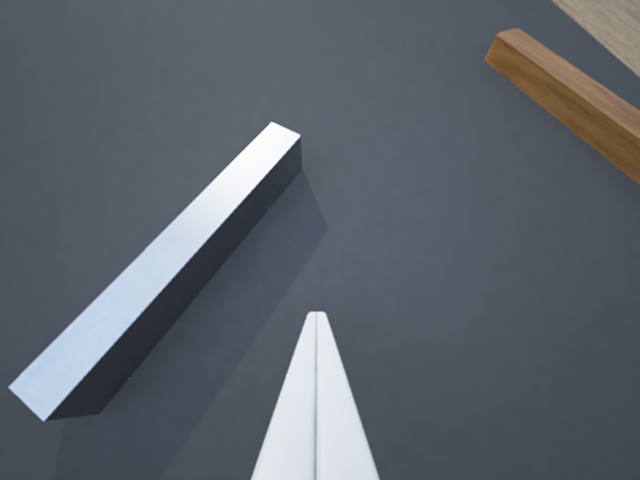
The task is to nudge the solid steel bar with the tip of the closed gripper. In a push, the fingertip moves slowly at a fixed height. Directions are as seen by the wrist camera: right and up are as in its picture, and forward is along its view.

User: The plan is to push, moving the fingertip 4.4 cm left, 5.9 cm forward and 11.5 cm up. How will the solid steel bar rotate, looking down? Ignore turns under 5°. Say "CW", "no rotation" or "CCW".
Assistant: CCW
